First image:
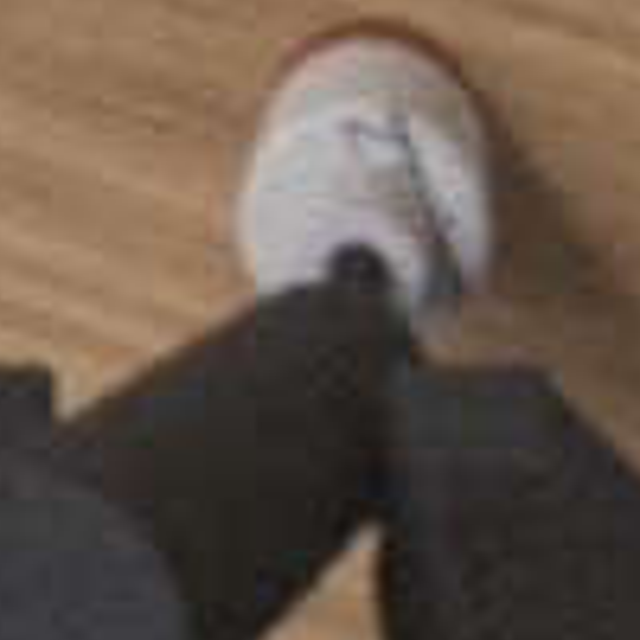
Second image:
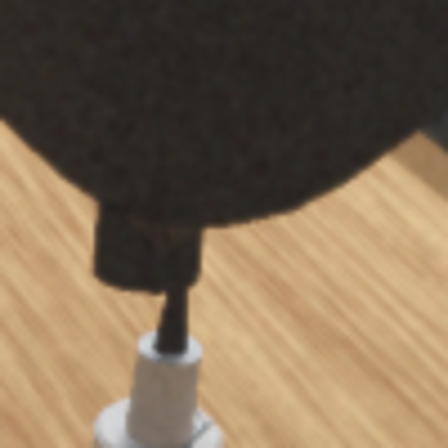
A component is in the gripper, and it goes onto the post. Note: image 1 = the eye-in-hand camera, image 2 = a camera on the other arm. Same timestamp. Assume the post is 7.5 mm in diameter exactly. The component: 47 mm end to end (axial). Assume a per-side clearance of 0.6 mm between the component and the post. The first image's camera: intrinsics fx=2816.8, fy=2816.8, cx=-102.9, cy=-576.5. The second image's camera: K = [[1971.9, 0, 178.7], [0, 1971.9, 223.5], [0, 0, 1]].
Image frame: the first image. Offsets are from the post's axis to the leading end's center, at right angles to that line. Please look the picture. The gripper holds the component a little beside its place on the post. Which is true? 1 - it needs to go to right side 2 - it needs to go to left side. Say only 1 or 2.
1
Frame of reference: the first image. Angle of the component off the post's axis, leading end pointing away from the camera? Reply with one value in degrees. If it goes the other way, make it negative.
4
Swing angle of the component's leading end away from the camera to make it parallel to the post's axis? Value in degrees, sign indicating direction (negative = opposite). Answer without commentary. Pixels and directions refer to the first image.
-4
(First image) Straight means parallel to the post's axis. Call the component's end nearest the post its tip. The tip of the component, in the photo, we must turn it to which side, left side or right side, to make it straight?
left
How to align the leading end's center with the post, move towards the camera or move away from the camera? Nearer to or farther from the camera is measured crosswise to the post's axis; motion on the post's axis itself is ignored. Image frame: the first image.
Towards
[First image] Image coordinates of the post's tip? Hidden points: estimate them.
(353, 310)
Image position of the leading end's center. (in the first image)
(327, 395)
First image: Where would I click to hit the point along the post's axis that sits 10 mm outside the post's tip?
(346, 367)
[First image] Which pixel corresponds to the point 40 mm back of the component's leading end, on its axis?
(92, 589)
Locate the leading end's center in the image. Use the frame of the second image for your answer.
(145, 277)
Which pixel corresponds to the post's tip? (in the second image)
(177, 291)
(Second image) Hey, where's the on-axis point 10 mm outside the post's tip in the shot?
(189, 206)
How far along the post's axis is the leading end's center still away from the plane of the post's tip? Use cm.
0.20 cm
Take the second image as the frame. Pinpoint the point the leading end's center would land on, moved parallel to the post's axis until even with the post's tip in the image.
(143, 294)
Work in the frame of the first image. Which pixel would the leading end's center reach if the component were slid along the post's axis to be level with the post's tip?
(329, 383)
